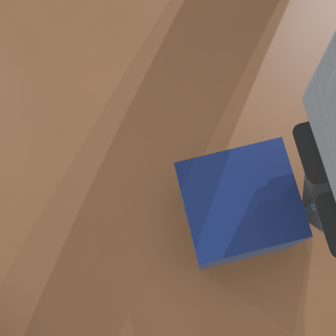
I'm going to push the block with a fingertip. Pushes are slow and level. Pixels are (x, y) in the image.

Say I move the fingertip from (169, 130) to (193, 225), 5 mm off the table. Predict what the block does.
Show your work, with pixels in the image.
In the image, it goes mostly down.
The center of mass is at (237, 208). Projected to the push's height, it's at (234, 215).
The push's line passes left of the center of mass.
Pushing down, left of the center of mass, turns it counterclockwise.
Answer: It slides, and turns counterclockwise by about 50° (seen from above).
